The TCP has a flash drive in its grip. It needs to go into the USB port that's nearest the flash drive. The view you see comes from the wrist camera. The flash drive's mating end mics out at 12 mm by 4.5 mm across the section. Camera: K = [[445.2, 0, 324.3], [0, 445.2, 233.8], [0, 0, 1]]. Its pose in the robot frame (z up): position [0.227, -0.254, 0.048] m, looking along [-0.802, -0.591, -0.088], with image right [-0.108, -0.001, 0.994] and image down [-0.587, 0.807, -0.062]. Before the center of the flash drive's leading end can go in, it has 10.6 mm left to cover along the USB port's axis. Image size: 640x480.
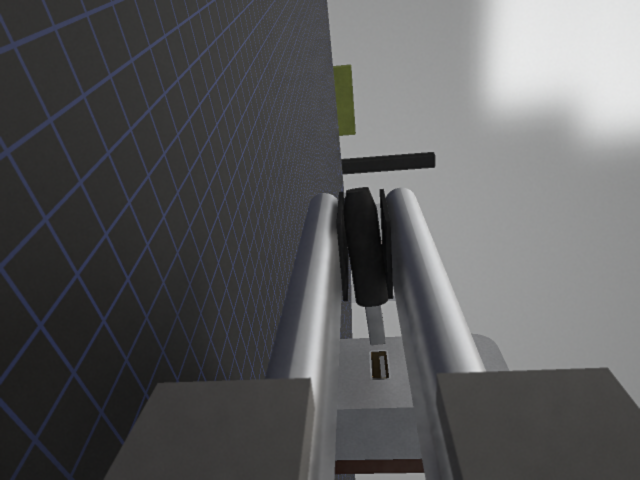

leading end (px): (377, 335)
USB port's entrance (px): (379, 364)
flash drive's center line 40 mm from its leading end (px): (359, 203)
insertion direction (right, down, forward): [0.09, 0.91, 0.40]
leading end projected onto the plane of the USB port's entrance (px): (379, 364)
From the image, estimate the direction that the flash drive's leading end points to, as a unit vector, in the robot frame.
[-0.74, 0.66, 0.07]
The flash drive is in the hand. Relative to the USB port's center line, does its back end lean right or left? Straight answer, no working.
left
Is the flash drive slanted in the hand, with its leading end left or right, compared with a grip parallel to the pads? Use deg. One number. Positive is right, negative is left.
4
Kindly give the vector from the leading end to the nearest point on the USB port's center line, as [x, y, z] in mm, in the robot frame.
[0.0, 0.0, 0.2]
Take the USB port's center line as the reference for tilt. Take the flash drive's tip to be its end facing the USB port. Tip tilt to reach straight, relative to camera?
12° away from the camera.
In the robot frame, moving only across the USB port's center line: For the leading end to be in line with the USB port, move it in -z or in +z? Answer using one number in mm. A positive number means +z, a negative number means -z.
0.2
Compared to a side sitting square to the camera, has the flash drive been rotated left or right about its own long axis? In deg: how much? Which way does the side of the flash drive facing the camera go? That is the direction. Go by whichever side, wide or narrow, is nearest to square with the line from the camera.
left, 1 deg
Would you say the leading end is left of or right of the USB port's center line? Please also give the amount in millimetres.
left, 0.2 mm
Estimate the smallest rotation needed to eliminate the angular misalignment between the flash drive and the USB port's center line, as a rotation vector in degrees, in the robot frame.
[-2, -4, 12]
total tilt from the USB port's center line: 12 deg
